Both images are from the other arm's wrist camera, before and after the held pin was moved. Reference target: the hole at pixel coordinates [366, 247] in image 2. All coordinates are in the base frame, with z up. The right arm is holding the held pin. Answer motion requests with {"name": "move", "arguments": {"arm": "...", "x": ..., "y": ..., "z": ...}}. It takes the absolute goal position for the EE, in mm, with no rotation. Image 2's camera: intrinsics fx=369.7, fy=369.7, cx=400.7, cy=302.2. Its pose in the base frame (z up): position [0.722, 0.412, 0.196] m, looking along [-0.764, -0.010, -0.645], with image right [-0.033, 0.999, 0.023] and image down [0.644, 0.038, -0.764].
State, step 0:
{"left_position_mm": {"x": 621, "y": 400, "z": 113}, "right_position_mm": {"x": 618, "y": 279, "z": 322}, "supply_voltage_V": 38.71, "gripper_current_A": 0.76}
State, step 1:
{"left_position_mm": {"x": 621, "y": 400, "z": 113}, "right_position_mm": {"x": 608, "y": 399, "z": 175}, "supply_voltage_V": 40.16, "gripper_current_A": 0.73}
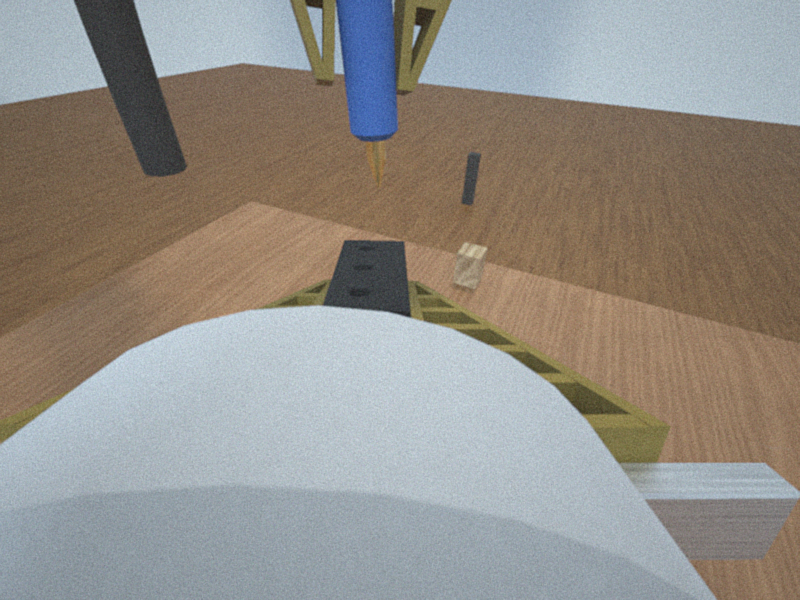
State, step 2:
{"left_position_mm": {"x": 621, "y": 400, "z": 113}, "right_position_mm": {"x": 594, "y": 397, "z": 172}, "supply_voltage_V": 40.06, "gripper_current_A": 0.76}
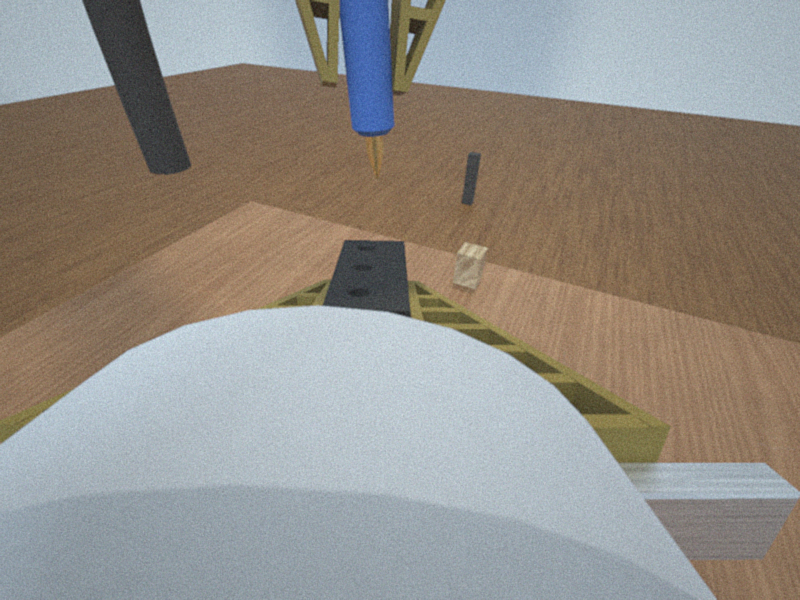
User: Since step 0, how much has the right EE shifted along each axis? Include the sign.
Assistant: {"x": -24, "y": 118, "z": -150}

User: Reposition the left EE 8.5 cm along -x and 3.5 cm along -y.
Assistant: {"name": "move", "arguments": {"arm": "left", "x": 536, "y": 365, "z": 113}}

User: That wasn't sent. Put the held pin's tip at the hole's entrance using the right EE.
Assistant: {"name": "move", "arguments": {"arm": "right", "x": 601, "y": 393, "z": 148}}
